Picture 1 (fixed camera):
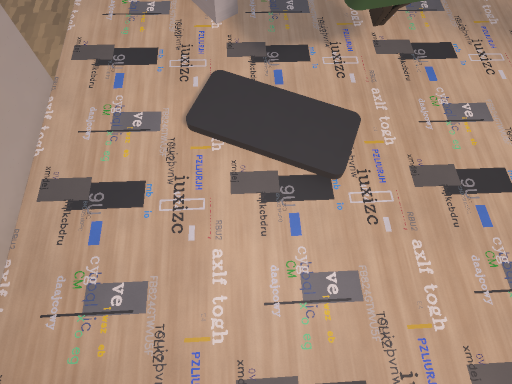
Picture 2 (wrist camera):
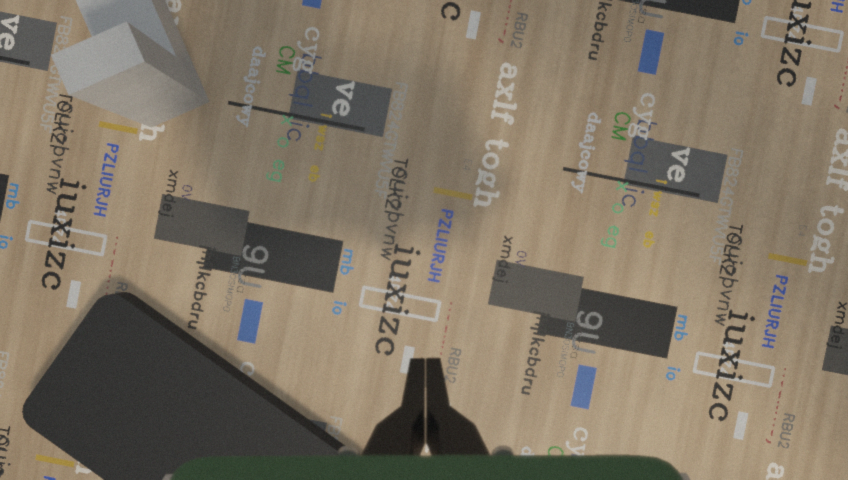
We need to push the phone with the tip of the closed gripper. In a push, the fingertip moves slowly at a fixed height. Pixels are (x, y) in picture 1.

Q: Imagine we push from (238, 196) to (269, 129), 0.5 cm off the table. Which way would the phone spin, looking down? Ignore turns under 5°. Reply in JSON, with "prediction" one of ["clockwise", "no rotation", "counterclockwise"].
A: {"prediction": "no rotation"}
